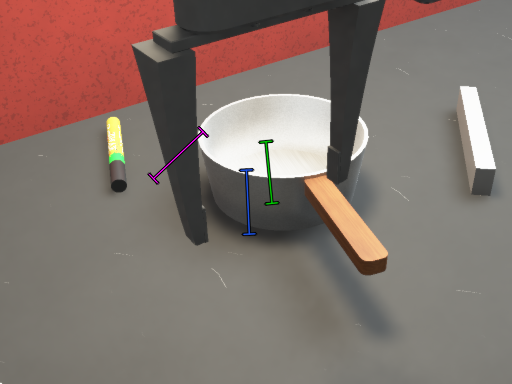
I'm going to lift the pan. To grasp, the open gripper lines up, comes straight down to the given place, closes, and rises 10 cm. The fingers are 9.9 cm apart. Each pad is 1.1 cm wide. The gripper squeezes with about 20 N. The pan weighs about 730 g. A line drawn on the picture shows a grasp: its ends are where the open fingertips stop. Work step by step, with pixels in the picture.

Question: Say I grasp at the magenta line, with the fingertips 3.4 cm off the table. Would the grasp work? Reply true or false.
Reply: Open fingertips: [153, 178] and [203, 131]
Way in: clear.
Between the pads: nothing. They close 1.4 cm to the side of it.
Answer: false
